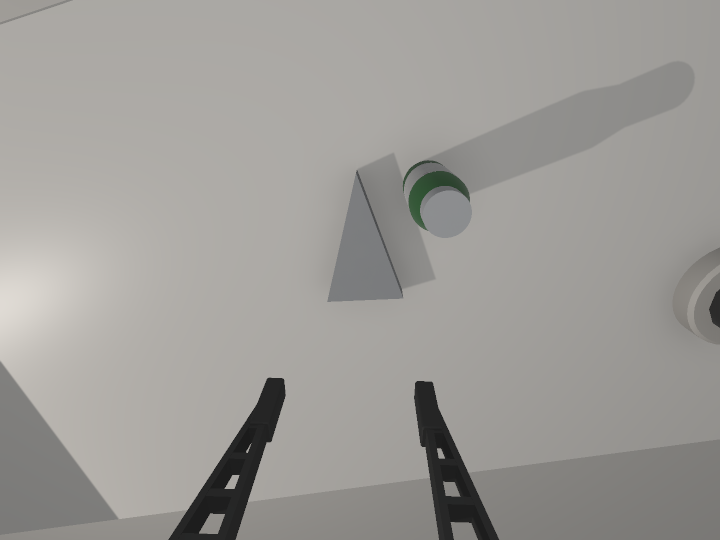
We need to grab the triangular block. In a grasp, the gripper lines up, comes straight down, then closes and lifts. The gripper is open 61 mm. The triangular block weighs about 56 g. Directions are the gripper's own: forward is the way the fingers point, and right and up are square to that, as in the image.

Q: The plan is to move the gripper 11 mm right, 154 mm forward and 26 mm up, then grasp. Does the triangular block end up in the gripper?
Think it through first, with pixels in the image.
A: Open fingertips: (337, 234) and (411, 234)
Their height above the table: 8 mm
Way in: clear.
The fingers overlap it by 10 mm from their tips.
Width at the pads: 32 mm
Once gripped, the pads press on it about 15° from head-on.
Weight: about 56 g
Center of mass: (362, 257), 20 mm horizontally from the middle of where it's gripped
The pads can hold that.
Answer: Yes

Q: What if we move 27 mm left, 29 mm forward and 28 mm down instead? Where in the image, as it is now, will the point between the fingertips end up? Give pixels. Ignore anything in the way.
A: (306, 391)

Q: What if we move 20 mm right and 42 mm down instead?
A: (389, 453)

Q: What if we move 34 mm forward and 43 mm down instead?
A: (353, 406)

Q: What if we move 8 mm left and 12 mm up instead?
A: (332, 367)
